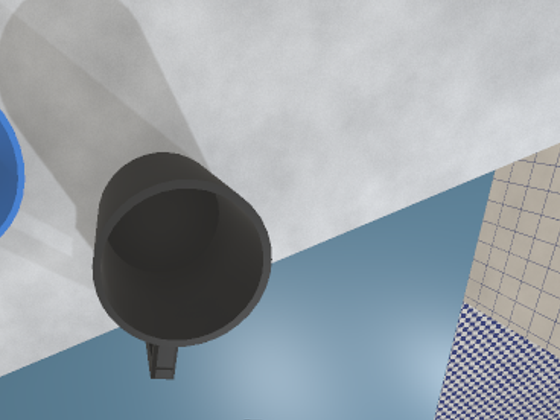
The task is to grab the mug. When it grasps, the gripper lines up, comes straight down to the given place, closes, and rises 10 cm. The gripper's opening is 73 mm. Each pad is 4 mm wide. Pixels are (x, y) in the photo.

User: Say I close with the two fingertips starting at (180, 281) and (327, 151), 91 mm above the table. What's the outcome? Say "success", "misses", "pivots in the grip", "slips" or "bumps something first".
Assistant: misses
